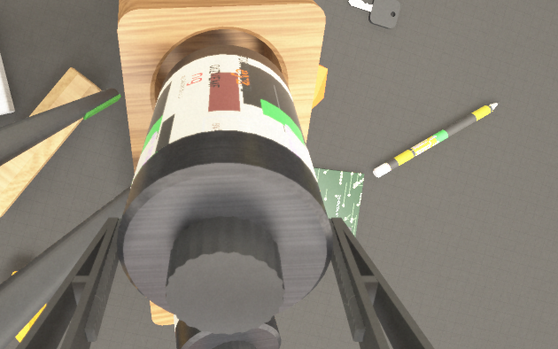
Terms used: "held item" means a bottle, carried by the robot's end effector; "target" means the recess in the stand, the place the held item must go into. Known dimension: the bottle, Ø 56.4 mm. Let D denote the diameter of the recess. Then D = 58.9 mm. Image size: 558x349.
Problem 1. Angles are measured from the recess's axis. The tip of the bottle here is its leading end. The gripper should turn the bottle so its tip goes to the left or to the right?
So the tip goes to the left.
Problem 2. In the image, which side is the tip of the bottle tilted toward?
Right
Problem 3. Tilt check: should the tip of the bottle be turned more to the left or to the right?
left
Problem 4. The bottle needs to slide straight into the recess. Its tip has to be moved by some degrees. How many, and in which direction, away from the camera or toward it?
8 degrees, toward the camera.
